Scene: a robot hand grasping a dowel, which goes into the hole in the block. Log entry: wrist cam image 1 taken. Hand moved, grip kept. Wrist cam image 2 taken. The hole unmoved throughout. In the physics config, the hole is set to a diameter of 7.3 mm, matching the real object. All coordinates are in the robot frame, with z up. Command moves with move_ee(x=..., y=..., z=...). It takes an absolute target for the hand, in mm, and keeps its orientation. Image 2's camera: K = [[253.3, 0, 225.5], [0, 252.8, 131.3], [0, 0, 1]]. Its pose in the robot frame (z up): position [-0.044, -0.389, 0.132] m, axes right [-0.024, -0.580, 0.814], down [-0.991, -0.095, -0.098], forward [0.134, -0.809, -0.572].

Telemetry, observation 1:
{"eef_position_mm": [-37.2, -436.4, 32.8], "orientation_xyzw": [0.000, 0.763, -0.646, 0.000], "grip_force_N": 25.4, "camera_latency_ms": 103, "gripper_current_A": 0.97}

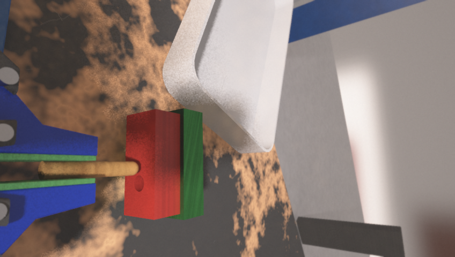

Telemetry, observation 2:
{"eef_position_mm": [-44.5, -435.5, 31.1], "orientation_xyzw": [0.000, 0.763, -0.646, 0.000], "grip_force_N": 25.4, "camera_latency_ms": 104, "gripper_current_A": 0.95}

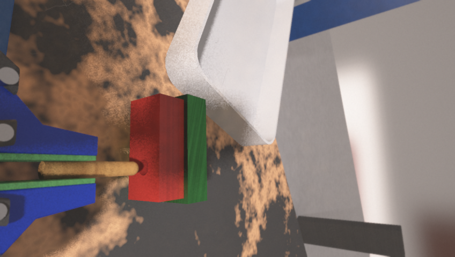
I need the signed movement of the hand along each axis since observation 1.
[-7.3, 0.9, -1.7]

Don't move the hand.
move_ee(x=-44.5, y=-435.5, z=31.1)
